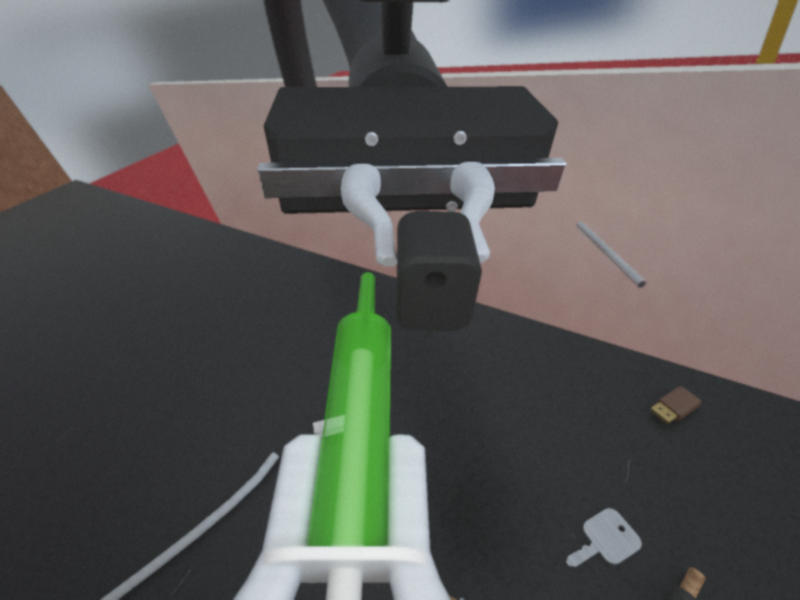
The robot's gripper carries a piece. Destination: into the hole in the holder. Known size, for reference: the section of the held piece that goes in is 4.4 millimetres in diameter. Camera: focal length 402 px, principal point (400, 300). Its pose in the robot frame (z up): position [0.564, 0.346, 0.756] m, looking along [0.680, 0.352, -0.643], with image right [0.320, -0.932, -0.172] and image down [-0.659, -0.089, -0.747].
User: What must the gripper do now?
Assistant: Move the piece 17.9 mm right and 1.5 mm away from the camera. Then slide it straight in.
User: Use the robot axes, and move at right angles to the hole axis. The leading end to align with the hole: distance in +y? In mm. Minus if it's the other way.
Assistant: -16.4
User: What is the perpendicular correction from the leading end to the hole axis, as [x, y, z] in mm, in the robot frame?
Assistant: [5.9, -16.4, -4.2]
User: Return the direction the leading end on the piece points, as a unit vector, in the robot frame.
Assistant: [0.95, 0.32, 0.06]
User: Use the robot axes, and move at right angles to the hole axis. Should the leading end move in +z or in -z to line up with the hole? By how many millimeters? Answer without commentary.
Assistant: -z, 4.2 mm
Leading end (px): (368, 277)
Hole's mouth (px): (435, 280)
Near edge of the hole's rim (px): (435, 271)
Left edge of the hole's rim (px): (424, 280)
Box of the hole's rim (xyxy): [424, 271, 446, 288]
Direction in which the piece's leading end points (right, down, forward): [-0.01, -0.70, 0.72]
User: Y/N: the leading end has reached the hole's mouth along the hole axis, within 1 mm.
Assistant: Yes
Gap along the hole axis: 0.2 mm
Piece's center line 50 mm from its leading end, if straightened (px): (355, 463)
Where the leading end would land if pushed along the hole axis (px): (368, 277)
